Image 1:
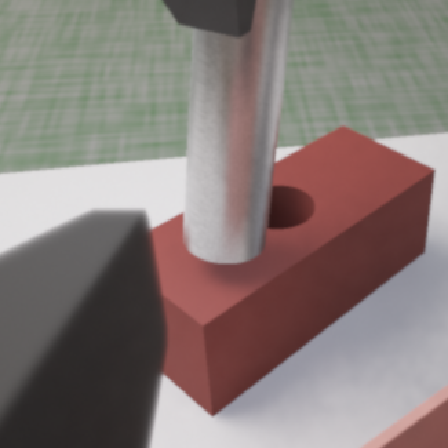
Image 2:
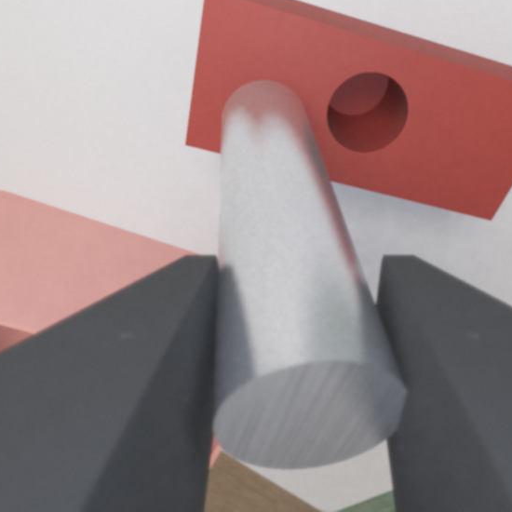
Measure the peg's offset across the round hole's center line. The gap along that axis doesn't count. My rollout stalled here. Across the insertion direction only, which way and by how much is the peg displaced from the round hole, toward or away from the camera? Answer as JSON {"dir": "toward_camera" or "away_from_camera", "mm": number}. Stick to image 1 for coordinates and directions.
{"dir": "toward_camera", "mm": 27.0}
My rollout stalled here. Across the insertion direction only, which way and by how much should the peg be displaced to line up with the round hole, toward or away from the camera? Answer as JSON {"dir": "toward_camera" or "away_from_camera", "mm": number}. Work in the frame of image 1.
{"dir": "away_from_camera", "mm": 27.0}
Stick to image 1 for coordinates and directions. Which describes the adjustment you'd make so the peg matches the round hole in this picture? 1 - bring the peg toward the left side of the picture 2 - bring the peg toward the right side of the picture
2
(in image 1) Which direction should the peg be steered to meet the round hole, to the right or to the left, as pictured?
It should be steered to the right.
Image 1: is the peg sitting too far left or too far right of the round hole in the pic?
too far left
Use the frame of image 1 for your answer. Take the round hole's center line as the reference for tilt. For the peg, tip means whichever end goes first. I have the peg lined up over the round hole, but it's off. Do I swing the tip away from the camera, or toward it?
Away from the camera.
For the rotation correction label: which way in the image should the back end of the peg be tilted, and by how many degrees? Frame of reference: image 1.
Left, 7.1°
